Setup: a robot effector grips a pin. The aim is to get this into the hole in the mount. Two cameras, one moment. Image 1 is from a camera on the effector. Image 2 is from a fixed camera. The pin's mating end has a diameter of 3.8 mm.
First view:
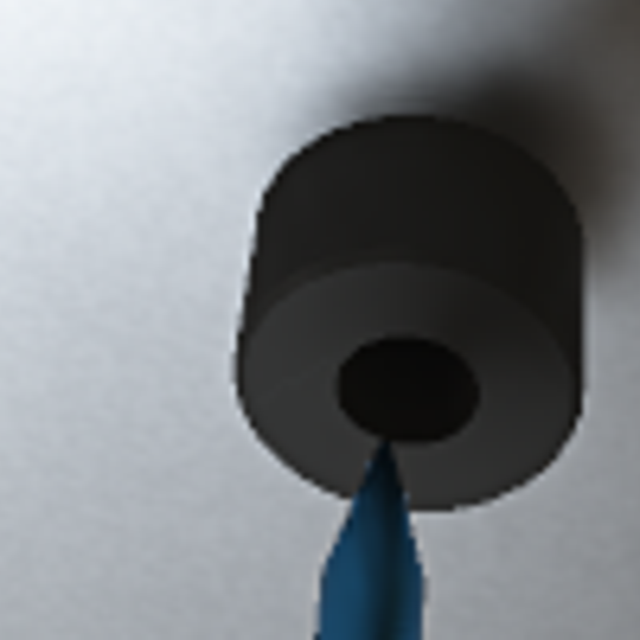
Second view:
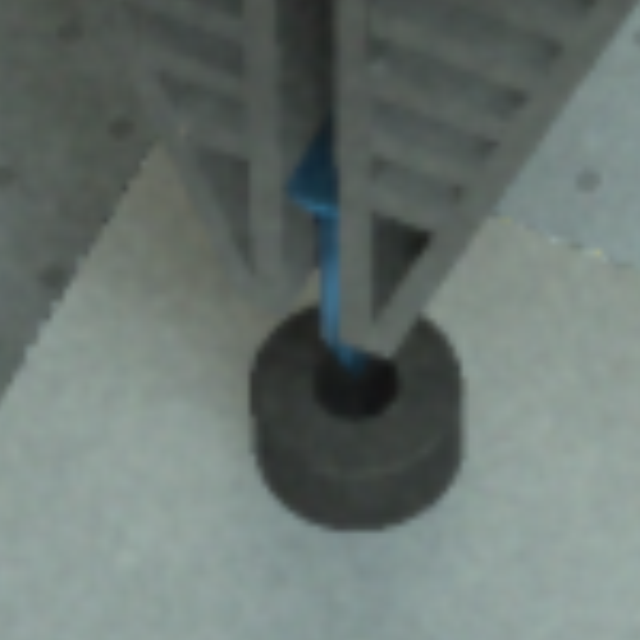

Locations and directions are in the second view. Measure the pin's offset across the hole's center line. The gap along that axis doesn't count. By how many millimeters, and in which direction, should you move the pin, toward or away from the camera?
0.8 mm away from the camera

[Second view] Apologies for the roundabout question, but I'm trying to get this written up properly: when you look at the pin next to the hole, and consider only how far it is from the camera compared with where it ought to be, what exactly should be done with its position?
Move it farther from the camera

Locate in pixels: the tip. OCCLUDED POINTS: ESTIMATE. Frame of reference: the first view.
(385, 446)

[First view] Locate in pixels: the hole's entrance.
(407, 391)

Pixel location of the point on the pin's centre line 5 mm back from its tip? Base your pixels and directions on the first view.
(374, 563)

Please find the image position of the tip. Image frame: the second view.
(355, 376)

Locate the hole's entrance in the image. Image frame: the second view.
(355, 383)

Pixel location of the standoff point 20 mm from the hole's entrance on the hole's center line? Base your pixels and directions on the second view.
(345, 215)

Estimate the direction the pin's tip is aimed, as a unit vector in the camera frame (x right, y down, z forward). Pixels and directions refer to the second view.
[0.01, 0.49, 0.87]

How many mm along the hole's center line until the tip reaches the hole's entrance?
2.2 mm

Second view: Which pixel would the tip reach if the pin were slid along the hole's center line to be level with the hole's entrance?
(356, 394)

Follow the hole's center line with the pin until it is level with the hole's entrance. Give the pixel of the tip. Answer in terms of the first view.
(389, 398)

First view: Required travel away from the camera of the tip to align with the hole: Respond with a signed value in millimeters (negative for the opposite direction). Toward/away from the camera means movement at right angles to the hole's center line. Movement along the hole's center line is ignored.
-0.5
